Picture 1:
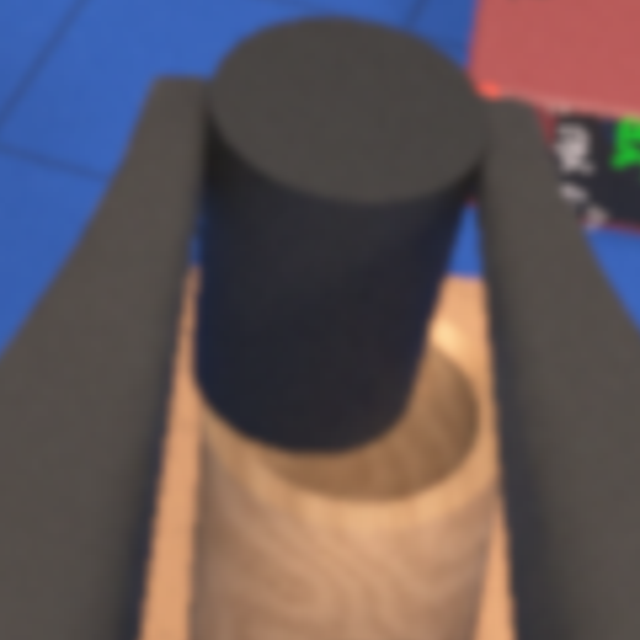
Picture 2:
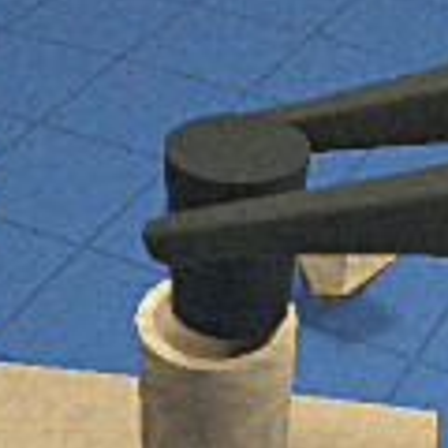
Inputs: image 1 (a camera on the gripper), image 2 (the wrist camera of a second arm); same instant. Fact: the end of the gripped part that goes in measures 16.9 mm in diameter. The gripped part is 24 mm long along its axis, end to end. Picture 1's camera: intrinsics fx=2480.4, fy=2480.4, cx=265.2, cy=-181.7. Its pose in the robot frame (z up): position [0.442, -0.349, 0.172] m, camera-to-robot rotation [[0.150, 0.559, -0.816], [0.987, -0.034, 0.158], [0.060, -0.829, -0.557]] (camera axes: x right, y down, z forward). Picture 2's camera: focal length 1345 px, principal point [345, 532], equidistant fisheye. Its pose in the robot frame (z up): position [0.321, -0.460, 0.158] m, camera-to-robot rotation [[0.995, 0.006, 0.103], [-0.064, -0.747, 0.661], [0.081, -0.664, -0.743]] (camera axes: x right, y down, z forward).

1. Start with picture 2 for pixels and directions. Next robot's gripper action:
Tilt the gripped part's top 3 deg toward the viewer, pivoting on its lower end. Shift the gripped part 1.8 mm to the left and 4.6 mm away from the viewer. Then guide it straight in.
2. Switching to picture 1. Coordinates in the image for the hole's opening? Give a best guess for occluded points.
[356, 406]
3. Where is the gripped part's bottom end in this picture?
[302, 368]
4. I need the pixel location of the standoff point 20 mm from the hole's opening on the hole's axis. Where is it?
[380, 196]
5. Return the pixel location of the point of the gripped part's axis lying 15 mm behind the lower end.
[331, 207]
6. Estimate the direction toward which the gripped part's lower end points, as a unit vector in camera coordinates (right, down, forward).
[-0.12, 0.82, 0.56]
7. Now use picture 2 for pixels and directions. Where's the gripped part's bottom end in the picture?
[230, 304]
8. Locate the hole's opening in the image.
[216, 317]
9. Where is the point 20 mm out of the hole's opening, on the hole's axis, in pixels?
[219, 197]
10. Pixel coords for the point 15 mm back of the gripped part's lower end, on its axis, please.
[234, 207]
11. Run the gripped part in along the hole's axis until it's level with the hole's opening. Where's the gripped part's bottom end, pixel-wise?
[229, 339]
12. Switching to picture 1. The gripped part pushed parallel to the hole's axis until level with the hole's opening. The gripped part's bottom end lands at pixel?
[296, 429]
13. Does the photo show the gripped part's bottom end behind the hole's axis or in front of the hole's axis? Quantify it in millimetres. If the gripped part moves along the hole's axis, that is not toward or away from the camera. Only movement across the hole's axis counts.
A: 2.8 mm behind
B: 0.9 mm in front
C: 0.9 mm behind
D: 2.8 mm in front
D
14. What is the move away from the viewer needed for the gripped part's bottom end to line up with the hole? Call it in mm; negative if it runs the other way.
+2.8
